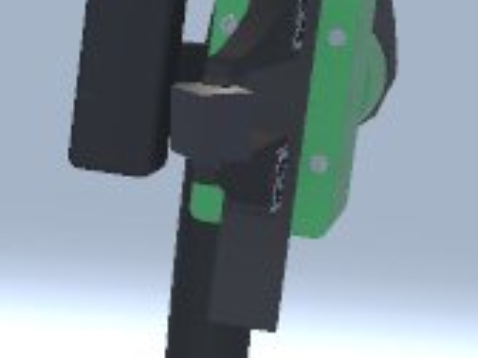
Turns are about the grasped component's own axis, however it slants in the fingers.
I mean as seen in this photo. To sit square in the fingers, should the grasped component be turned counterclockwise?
no
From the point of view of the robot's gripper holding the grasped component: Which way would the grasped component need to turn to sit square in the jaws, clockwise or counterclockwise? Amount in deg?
counterclockwise, 8°
